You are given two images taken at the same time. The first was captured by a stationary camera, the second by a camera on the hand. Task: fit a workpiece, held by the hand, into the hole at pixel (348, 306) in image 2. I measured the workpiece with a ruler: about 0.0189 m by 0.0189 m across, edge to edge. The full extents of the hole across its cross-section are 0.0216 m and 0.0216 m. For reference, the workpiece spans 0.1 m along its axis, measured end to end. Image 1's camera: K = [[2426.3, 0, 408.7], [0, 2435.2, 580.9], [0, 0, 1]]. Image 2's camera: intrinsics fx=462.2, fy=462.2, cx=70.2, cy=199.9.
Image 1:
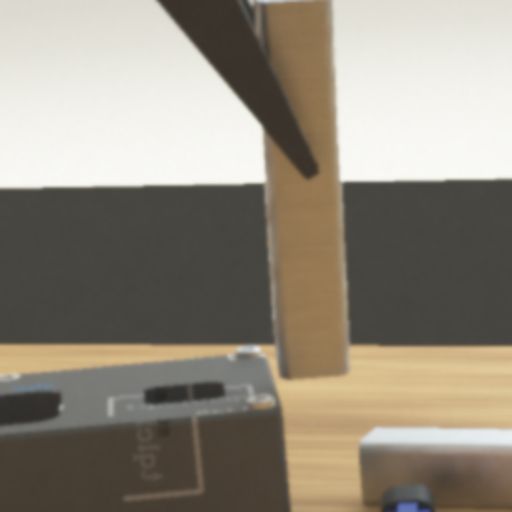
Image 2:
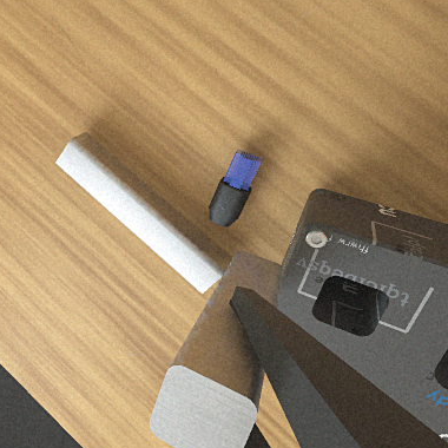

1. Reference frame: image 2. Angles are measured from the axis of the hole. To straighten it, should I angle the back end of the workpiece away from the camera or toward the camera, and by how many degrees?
Away from the camera, 11 degrees
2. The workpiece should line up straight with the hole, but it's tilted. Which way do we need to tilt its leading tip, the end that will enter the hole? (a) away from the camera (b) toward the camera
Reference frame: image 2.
b
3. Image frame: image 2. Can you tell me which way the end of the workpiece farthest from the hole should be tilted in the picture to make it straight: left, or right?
Left
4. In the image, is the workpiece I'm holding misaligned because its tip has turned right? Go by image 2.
No
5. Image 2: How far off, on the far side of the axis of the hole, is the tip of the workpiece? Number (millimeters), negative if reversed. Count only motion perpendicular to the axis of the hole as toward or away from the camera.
-6
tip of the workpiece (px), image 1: [312, 363]
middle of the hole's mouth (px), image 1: [184, 393]
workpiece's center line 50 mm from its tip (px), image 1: [302, 184]
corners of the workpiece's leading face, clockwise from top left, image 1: [274, 352], [344, 346], [351, 375], [279, 381]
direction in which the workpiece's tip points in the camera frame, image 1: [0.03, 0.87, 0.49]
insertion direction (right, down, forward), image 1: [0.07, 0.95, 0.31]
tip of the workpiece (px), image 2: [253, 278]
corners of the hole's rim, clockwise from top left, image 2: [328, 272], [393, 294], [368, 340], [308, 316]
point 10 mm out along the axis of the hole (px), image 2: [349, 320]
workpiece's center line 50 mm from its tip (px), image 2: [234, 326]
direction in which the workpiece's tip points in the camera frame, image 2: [0.46, -0.14, 0.88]
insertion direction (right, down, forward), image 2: [0.48, -0.33, 0.81]
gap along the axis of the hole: 4 mm
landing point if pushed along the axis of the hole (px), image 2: [254, 273]
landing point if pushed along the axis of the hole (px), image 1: [314, 380]
